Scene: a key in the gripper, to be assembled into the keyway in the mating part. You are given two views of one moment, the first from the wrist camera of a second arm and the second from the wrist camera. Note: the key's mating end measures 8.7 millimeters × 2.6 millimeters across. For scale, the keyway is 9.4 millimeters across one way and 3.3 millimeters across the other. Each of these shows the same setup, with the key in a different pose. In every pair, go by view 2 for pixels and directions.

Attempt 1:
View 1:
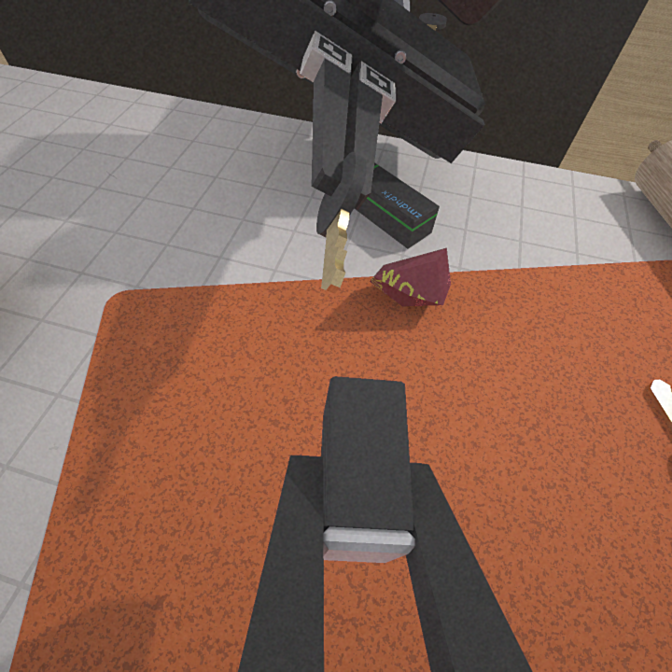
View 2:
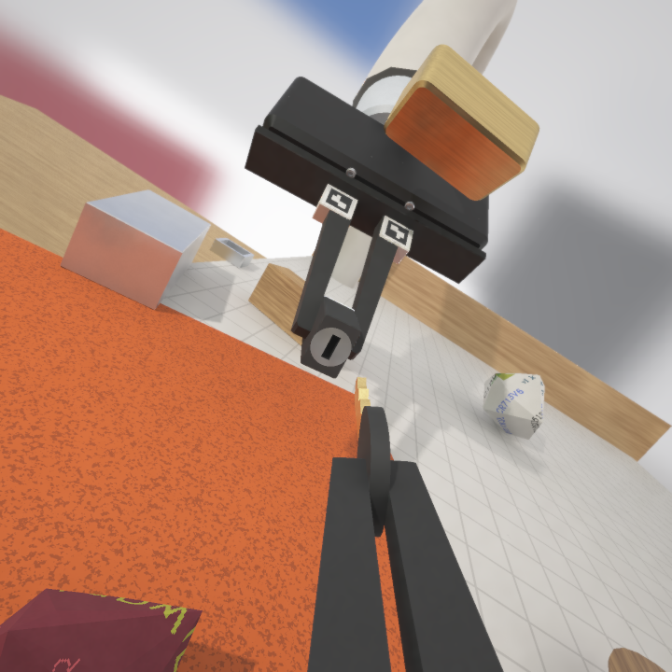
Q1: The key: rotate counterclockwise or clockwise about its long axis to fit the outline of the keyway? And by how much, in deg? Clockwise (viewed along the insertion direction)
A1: Clockwise, 23°
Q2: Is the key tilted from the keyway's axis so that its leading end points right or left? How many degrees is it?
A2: Right, 3°

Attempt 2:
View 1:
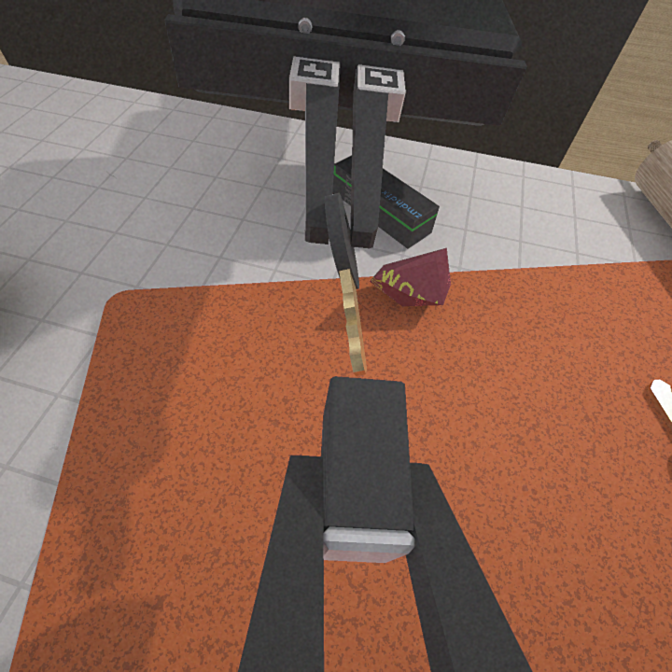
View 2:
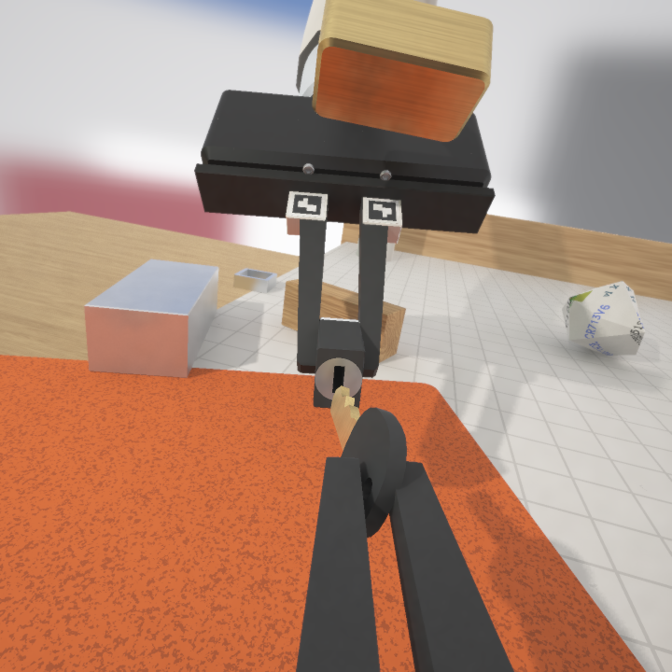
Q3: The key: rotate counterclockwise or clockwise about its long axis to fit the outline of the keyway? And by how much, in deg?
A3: Counterclockwise, 19°
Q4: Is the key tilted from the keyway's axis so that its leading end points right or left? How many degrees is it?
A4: Left, 8°
